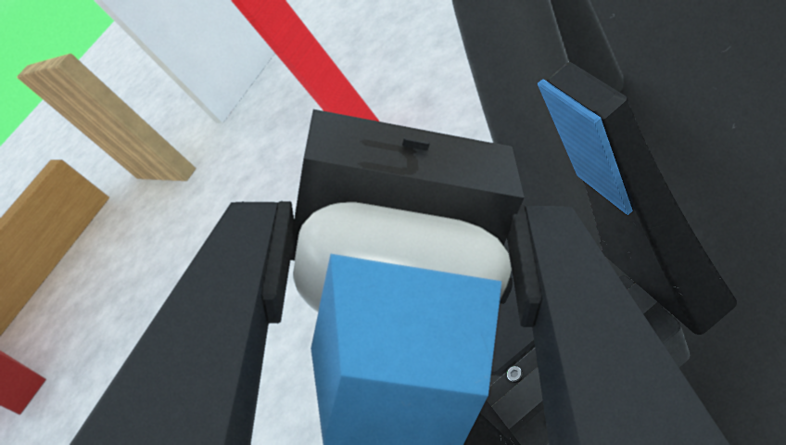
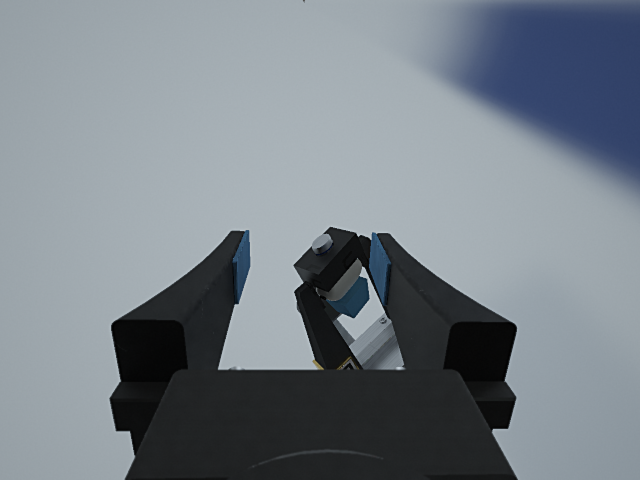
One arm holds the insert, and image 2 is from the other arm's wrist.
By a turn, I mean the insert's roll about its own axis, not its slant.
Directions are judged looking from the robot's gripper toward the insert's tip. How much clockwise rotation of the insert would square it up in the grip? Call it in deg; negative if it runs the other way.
-11
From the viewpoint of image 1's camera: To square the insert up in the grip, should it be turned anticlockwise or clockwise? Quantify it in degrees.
11° anticlockwise
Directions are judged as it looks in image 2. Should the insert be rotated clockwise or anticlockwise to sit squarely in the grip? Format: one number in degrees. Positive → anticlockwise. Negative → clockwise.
-11
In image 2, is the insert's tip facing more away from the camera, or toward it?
toward
